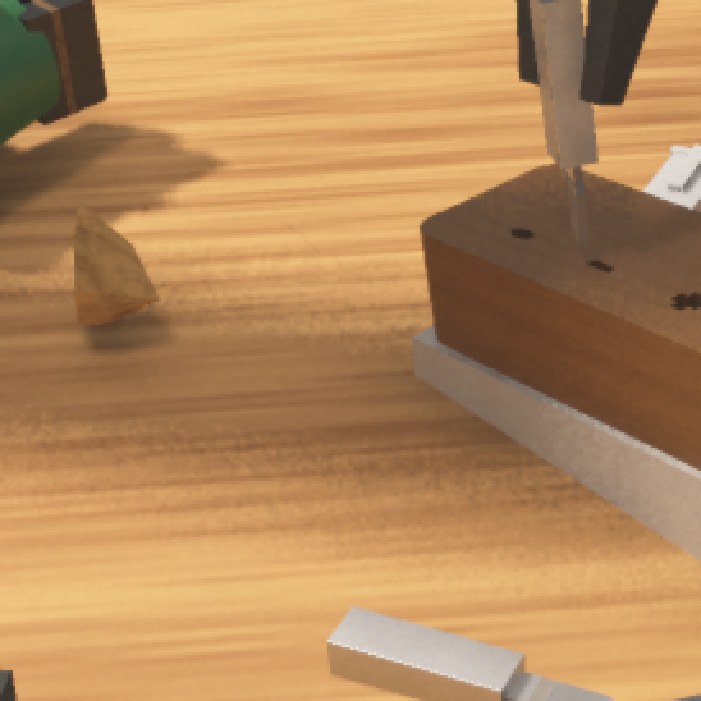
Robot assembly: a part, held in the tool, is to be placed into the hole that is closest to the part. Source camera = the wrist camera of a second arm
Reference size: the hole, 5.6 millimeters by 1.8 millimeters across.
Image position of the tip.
[582, 246]

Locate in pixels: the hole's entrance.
[601, 266]

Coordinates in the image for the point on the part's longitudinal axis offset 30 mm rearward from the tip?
[561, 59]

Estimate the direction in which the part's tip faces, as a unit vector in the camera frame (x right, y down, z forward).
[0.11, 0.91, 0.41]

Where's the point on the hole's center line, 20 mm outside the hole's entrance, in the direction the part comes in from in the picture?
[587, 143]

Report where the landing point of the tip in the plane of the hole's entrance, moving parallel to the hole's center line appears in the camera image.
[584, 261]

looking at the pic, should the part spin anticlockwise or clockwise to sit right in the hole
anticlockwise

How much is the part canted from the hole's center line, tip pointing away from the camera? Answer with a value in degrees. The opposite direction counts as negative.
0

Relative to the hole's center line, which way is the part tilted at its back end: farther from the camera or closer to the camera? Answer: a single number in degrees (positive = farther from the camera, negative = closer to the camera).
0
